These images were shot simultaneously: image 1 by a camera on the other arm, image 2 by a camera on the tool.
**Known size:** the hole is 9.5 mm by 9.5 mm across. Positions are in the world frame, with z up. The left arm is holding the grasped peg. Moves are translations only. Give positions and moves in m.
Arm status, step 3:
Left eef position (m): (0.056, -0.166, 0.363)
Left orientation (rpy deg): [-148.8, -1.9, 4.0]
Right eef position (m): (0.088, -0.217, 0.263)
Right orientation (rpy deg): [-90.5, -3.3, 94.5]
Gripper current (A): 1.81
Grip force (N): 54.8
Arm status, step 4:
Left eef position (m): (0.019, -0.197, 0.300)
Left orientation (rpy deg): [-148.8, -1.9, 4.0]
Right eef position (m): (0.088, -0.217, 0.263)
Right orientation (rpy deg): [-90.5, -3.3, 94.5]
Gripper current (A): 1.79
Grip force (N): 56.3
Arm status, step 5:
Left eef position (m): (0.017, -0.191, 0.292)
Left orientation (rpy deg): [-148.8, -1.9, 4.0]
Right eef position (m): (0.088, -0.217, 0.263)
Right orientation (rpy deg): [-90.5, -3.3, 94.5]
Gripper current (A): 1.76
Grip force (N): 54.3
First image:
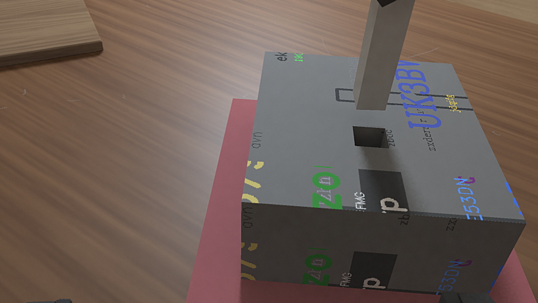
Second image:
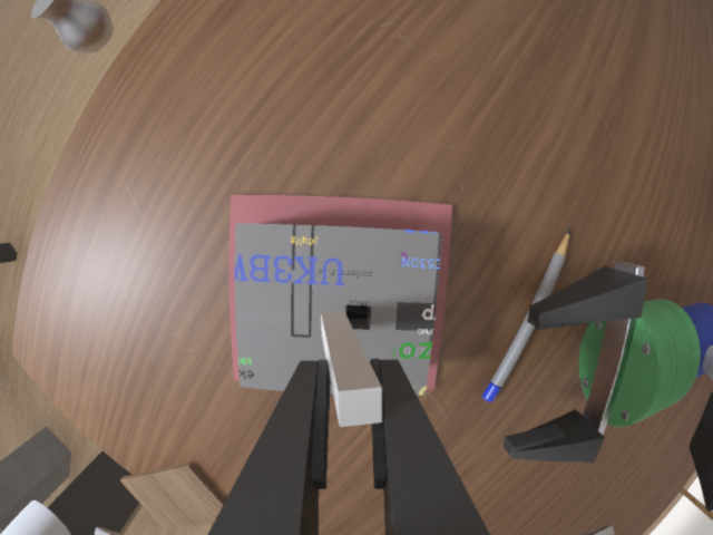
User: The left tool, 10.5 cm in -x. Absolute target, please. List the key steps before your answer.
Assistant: Now at (0.017, -0.191, 0.292)
Move by (-0.105, 0.000, 0.000)
x: 0.017 - 0.105 = -0.088
y: -0.191 + 0.000 = -0.191
z: 0.292 + 0.000 = 0.292
Answer: (-0.088, -0.191, 0.292)
